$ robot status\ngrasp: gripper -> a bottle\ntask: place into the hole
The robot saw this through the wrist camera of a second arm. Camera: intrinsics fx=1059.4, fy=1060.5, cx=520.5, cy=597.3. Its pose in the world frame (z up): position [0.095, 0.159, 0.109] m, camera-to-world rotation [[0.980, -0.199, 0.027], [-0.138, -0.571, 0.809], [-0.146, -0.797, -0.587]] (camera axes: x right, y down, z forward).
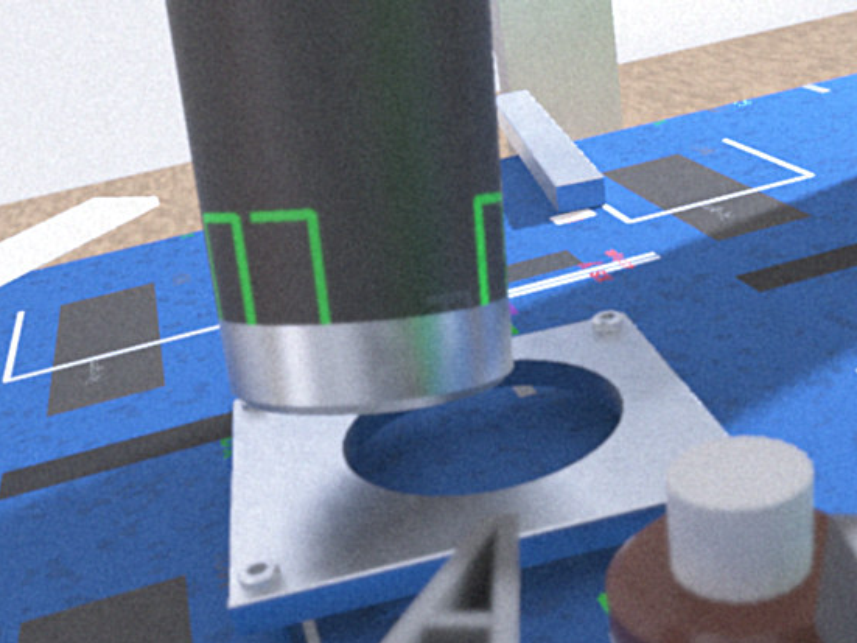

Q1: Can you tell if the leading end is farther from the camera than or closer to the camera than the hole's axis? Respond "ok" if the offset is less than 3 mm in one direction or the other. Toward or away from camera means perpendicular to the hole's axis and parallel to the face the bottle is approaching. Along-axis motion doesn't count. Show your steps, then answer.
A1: Leading end at [374, 385], hole at [481, 420]
Gap along the axis ≈ 15.9 mm
Pushed straight in, it lands at [393, 462]
Its miss has a component of 23.1 px closer to the camera
Scale that way ≈ 2.38 px/mm
Offset = 23.1 / 2.38 = 9.7 mm
Answer: closer
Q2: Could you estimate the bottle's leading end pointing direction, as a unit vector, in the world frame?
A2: [-0.11, -0.22, -0.97]
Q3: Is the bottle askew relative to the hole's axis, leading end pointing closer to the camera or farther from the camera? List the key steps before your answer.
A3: If it were straight, the bottle would be seen about 67° from end-on
It's seen about 79° from end-on
Its top leans 79 - 67 = 12° farther from the camera, so its leading end points closer to the camera
Answer: closer
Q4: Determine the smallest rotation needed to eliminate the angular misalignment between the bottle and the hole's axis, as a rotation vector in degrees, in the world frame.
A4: [13, -7, 0]
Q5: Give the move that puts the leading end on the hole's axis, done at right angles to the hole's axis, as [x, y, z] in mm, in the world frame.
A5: [18.0, 10.1, 0.0]
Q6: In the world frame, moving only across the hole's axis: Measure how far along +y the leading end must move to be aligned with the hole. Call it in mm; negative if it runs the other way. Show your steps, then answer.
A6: Move right ≈ 18.2 mm, along [1.00, 0.02, 0.00]
Move farther from the camera ≈ 9.7 mm, along [-0.02, 1.00, 0.00]
y: 18.2 × 0.02 + 9.7 × 1.0 = 10.1 mm
Answer: 10.1
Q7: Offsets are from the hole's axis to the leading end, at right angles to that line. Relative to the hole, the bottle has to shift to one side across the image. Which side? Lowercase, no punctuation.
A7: right
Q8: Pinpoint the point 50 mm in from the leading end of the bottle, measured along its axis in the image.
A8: [339, 75]
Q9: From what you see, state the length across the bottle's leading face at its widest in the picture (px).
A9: 260 px
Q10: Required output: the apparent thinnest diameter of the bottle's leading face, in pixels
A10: 50 px
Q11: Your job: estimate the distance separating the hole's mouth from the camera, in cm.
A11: 21.1 cm
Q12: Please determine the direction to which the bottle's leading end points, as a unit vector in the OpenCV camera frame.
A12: [0.06, 0.92, 0.39]
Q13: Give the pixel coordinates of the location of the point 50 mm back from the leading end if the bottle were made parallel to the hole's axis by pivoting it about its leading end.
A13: [299, 83]
